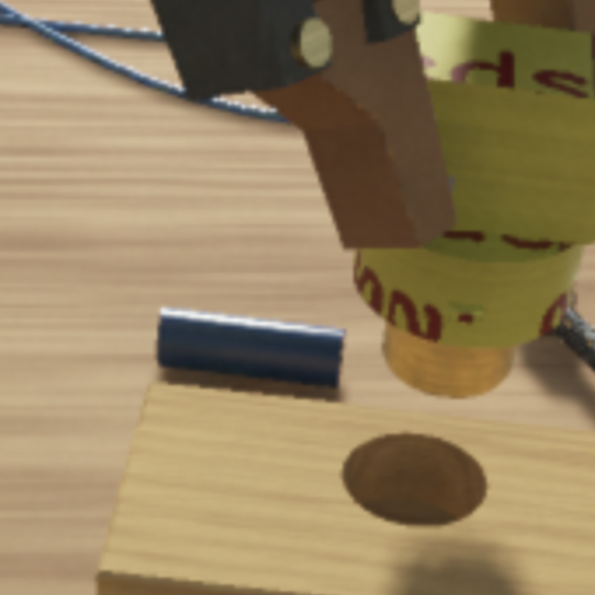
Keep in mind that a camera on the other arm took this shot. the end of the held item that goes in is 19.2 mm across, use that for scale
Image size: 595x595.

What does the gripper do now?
Move the held item 2 mm left and 10 mm to the near side. Then push it straight in.
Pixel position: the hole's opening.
[414, 478]
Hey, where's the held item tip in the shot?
[446, 358]
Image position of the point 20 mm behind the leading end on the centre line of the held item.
[470, 235]
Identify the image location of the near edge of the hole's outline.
[406, 526]
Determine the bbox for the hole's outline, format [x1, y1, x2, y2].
[341, 433, 487, 527]
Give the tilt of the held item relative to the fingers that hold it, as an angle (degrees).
27 degrees
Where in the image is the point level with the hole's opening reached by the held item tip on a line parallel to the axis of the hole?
[432, 439]
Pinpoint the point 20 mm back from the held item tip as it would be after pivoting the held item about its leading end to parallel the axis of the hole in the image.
[467, 232]
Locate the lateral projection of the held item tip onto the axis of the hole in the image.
[427, 397]
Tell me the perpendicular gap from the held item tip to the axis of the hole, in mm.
10 mm
